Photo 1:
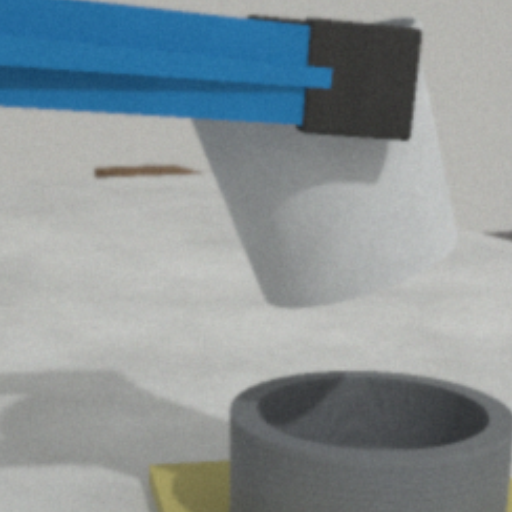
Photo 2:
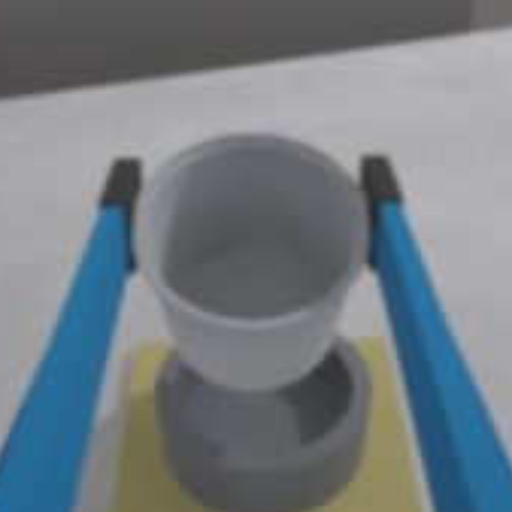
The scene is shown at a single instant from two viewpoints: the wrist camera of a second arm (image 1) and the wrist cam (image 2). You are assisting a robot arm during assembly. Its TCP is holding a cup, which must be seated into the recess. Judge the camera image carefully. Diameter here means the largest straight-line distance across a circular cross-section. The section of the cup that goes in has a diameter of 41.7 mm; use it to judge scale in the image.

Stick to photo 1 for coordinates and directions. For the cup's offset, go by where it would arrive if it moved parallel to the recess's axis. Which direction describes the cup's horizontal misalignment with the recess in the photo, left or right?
Left

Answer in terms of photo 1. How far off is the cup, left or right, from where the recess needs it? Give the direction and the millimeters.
4.3 mm left

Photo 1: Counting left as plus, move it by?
-4.3 mm

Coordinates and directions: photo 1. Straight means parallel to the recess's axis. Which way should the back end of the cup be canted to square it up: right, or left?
It should be canted right.

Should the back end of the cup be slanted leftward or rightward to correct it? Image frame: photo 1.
It should be slanted rightward.

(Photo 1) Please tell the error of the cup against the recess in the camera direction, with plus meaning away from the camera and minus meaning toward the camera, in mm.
+1.4 mm

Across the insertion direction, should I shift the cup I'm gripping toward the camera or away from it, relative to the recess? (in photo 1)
I should shift it toward the camera.

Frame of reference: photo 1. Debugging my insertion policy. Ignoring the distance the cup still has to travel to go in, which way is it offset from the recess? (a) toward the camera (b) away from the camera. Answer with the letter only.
b

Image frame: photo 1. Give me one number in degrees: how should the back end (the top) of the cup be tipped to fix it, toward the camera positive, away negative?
-6°

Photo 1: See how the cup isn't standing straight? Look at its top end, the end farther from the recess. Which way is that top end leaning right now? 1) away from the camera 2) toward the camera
2

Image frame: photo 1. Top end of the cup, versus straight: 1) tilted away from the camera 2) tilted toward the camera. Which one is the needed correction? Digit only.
1
